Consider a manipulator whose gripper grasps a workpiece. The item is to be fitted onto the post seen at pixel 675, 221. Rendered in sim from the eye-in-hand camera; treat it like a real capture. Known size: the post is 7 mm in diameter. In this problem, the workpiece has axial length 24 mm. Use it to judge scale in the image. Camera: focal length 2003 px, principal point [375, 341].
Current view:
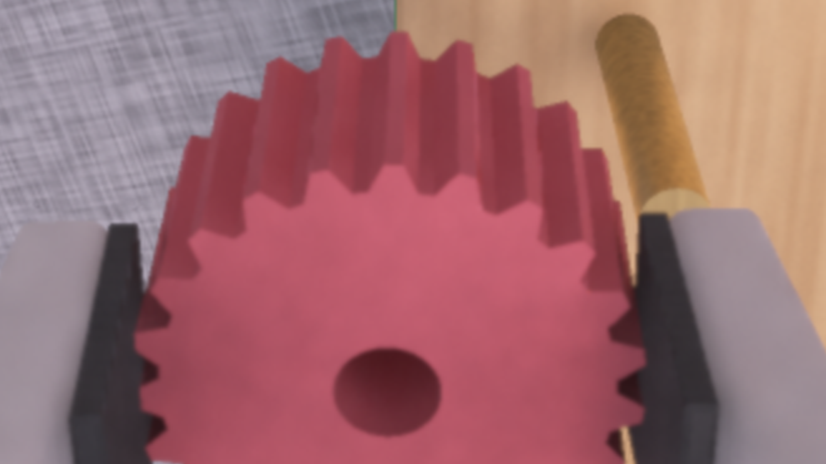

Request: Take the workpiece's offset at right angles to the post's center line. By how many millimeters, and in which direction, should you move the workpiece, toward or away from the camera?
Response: 7.8 mm away from the camera
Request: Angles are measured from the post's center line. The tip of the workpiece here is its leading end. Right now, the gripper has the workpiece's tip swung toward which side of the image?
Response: Right
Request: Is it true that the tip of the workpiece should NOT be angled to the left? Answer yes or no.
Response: no
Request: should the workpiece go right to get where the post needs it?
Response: yes
